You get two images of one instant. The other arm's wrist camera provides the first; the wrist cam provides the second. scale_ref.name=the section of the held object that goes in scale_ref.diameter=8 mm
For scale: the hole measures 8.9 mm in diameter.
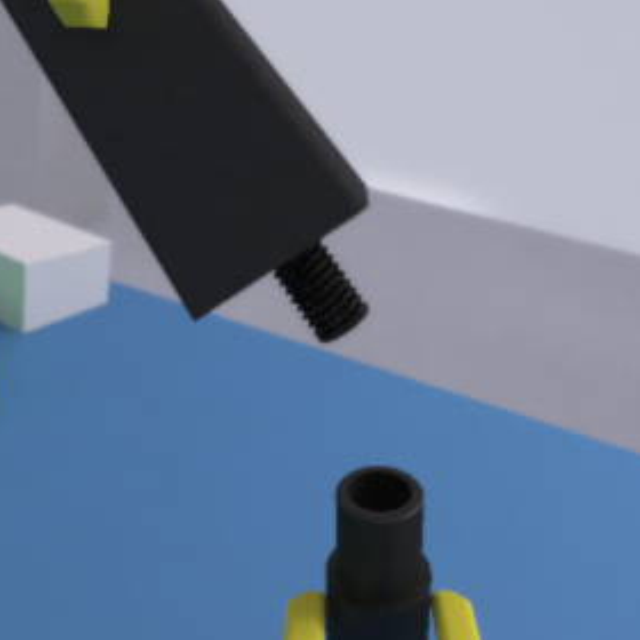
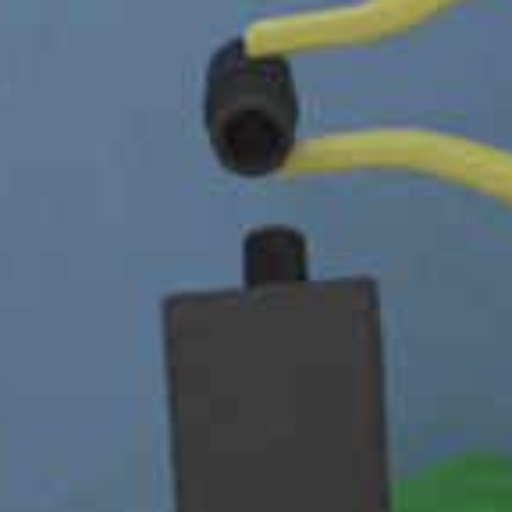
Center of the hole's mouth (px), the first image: (379, 490)
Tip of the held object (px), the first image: (344, 325)
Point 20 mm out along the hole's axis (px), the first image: (382, 360)
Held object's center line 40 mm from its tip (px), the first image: (154, 53)
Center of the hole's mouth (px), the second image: (252, 138)
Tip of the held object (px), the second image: (273, 241)
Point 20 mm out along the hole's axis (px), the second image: (255, 188)
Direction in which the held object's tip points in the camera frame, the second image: [-0.02, -0.76, 0.65]
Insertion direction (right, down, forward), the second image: [-0.01, -0.26, 0.97]
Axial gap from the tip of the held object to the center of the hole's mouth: 25.5 mm
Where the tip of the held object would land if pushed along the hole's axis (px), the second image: (266, 169)
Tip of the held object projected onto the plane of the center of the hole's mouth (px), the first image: (344, 497)

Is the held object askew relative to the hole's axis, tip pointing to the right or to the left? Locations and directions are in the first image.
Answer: Right

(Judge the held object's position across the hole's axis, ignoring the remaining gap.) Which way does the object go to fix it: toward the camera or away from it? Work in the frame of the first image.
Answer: Away from the camera, 1.6 mm.

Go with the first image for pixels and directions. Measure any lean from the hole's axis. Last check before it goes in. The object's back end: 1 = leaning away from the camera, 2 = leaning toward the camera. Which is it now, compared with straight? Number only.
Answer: 1

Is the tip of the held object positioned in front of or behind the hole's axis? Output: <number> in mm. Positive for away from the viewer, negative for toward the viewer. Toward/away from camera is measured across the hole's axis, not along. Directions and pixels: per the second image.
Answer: +4.8

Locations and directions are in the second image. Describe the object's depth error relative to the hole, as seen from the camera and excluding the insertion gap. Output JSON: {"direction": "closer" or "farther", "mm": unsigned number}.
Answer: {"direction": "farther", "mm": 4.8}
